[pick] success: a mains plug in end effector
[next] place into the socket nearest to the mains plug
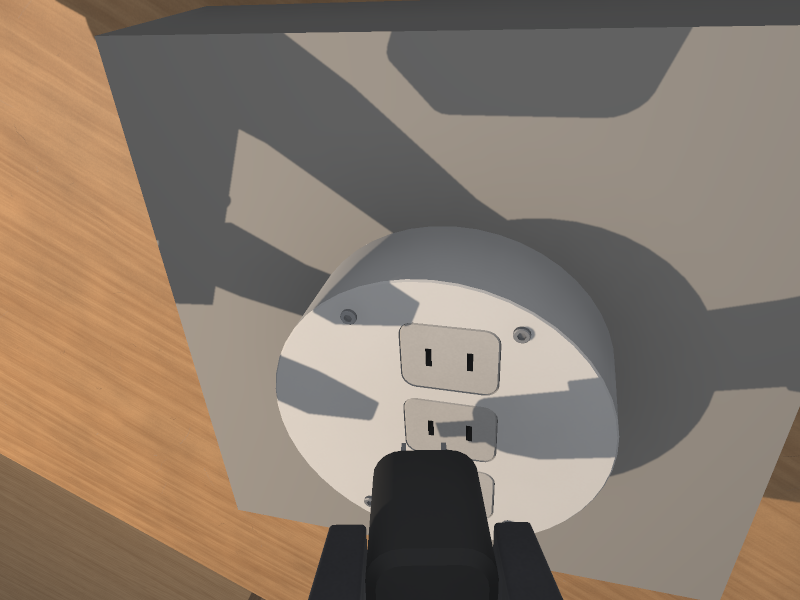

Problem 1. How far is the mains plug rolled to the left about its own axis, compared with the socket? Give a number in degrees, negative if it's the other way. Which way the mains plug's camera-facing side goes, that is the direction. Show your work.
Across its tip, its midline runs from (401, 450) to (445, 450)
Matched to the socket, that would run from (401, 450) to (445, 450)
So it's rolled about 0°
So: 0
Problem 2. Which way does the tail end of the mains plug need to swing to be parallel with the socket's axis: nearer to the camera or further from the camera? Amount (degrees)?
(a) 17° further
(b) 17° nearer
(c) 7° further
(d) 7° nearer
a
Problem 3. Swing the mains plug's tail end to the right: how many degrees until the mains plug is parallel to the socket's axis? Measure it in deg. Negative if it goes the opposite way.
-11
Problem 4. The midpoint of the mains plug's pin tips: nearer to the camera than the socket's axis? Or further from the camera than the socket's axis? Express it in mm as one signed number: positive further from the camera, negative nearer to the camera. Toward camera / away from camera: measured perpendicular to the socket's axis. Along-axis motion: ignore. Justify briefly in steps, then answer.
Tip at (423, 450), socket at (449, 430)
Gap along the axis ≈ 9.0 mm
Pushed straight in, it lands at (429, 430)
Its miss has a component of 5.9 px further from the camera
Scale that way ≈ 2.13 px/mm
Offset = 5.9 / 2.13 = 2.8 mm
So: 2.8
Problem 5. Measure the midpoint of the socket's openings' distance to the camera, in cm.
20.2 cm
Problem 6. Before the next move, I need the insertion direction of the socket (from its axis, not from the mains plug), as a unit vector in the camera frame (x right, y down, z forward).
[0.25, -0.53, 0.81]
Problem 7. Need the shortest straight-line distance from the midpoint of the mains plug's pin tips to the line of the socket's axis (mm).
7.0 mm
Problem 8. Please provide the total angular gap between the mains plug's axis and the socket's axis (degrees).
20°
